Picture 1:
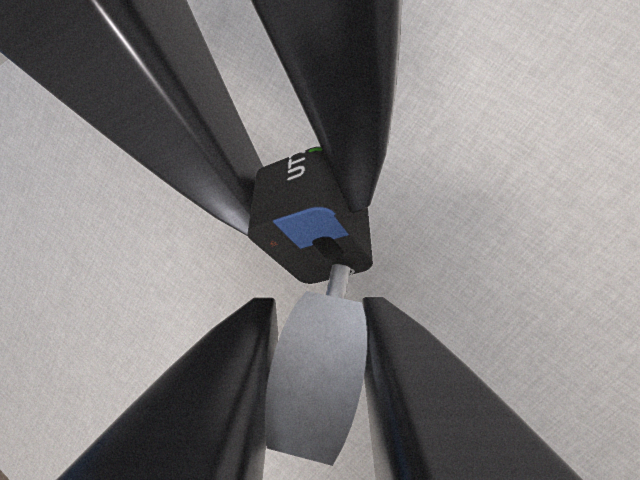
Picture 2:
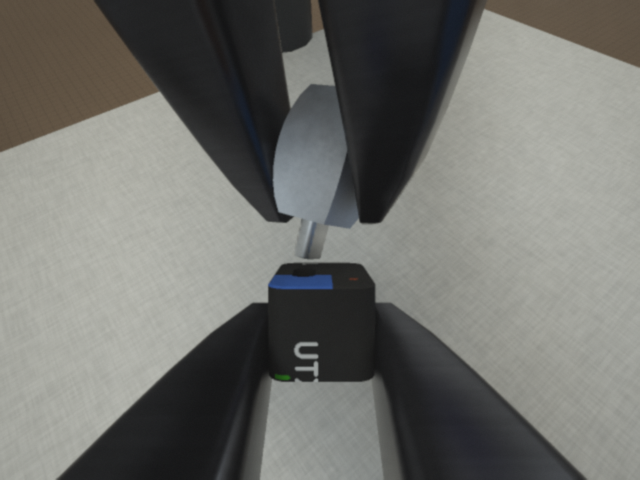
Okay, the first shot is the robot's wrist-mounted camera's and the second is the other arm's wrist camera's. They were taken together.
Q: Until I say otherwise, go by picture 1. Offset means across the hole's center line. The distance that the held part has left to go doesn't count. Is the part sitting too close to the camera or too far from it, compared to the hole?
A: Too far
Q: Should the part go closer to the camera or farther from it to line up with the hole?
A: Closer
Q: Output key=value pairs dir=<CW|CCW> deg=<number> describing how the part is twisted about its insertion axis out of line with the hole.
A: dir=CW deg=27.6
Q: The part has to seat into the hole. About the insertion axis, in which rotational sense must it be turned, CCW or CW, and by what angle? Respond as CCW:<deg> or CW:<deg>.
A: CCW:27.6
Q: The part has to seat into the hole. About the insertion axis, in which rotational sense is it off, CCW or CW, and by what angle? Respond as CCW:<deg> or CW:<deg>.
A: CW:27.6
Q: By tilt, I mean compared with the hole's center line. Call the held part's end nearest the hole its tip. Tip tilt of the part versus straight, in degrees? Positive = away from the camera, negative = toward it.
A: -6.7°
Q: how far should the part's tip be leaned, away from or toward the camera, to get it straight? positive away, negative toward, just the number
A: +6.7°
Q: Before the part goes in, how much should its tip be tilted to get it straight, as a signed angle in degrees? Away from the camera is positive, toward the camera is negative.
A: +6.7°
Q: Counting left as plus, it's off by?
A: -2.4 mm
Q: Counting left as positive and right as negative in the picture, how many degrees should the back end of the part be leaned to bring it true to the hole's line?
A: -12.7°
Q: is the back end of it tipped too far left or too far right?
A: left
